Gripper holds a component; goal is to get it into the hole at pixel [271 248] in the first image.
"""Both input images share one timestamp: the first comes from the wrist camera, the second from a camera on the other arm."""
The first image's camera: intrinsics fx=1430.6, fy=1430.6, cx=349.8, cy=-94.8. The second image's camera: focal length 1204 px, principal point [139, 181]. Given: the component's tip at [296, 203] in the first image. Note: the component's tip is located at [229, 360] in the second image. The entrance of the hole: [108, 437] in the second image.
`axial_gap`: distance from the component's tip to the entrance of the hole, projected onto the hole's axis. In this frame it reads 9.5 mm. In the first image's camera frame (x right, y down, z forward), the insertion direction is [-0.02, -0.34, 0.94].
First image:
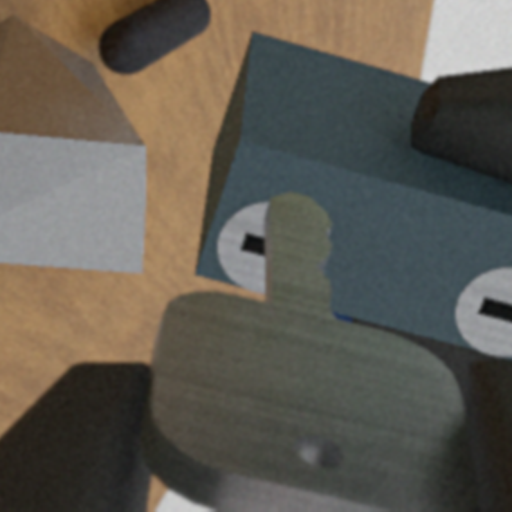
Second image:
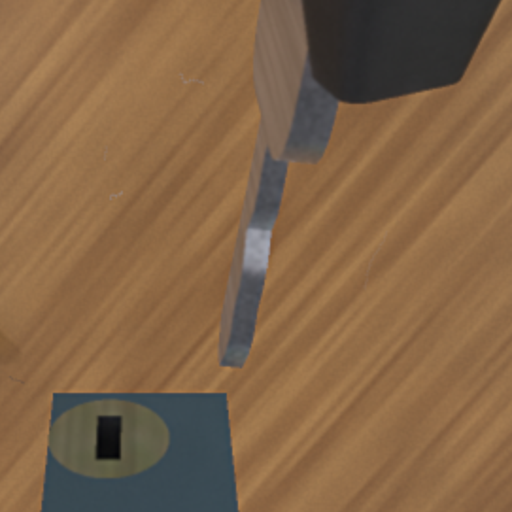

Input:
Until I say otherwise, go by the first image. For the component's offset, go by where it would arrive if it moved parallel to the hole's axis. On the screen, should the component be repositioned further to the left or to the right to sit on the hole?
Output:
It should be repositioned further to the left.

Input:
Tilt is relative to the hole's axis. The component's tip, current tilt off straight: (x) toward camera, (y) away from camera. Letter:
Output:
y

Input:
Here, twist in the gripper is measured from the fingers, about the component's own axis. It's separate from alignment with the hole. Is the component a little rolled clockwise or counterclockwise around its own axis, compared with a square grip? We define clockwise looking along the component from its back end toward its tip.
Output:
Clockwise

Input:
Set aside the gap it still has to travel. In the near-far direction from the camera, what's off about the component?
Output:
It's too near the camera.

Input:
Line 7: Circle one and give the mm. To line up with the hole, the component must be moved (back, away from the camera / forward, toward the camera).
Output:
Back, away from the camera, 12.3 mm

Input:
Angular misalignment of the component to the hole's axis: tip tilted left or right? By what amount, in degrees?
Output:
2° left

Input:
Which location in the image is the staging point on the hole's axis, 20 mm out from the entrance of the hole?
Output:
[265, 355]

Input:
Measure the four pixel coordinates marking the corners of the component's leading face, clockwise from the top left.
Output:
[291, 191], [308, 196], [302, 215], [284, 210]

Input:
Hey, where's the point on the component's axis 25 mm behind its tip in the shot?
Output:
[303, 316]

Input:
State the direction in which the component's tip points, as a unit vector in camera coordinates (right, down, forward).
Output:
[-0.06, -0.22, 0.97]

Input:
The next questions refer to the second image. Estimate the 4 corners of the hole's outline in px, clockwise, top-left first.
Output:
[97, 416], [121, 416], [120, 460], [95, 460]

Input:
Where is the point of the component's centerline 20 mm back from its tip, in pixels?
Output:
[265, 190]

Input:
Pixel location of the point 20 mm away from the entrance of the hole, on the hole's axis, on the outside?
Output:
[106, 276]

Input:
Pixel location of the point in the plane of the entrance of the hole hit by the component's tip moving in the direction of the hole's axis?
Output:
[226, 434]

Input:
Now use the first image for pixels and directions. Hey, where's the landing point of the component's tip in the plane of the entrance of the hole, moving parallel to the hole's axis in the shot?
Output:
[298, 159]
